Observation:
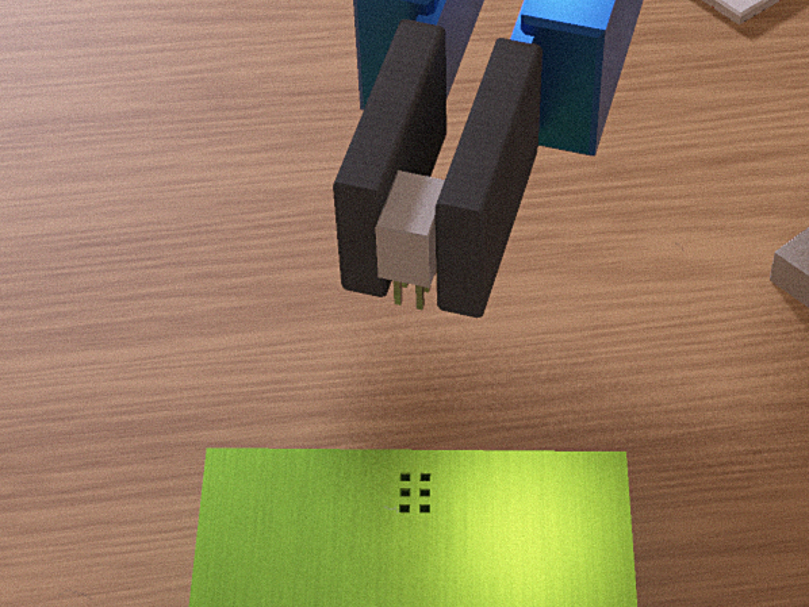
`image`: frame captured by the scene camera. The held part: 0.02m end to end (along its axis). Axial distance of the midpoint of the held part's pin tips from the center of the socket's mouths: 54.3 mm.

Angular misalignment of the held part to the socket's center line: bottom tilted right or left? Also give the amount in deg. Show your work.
Bottom at (415, 287)
10 mm back along its center line: (414, 246)
If it were straight, that would be at (415, 241)
The difference has a component of 1.3 px left
At about 6.64 px/mm, that's 1.3 / 6.64 = 0.2 mm
Its top leans asin(0.2 / 10) = 1° that way, so its bottom points right
Answer: Right, 1 degree
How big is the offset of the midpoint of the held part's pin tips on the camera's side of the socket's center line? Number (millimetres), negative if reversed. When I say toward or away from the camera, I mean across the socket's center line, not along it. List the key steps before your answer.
Bottom at (415, 287), socket at (414, 492)
Gap along the axis ≈ 54.3 mm
Pushed straight in, it lands at (416, 500)
Its miss has a component of 8.2 px closer to the camera
Scale that way ≈ 4.51 px/mm
Offset = 8.2 / 4.51 = 1.8 mm
Answer: 1.8
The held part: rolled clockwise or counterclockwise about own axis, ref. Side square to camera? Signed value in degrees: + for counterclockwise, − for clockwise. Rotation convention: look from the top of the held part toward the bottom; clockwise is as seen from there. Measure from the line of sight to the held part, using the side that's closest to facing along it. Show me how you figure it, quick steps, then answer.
Across its bottom, its midline runs from (401, 284) to (429, 290)
Square to the camera, that would run from (401, 287) to (430, 286)
So it's rolled about 18° clockwise
Answer: -18
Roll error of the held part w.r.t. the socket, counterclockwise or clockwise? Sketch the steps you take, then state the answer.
Across its bottom, its midline runs from (401, 284) to (429, 290)
Matched to the socket, that would run from (401, 287) to (430, 287)
So it's rolled about 15° clockwise
Answer: Clockwise
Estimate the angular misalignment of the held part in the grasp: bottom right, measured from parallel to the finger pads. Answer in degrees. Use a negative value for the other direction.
0
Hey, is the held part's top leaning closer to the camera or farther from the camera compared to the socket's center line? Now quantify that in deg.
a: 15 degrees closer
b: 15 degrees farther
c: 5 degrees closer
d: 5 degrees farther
c
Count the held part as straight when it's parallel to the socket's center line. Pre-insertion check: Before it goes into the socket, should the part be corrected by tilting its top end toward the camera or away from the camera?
Its top end should be tilted 5° away from the camera.
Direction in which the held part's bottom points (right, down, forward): [-0.01, 0.59, 0.81]
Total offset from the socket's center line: 1.8 mm
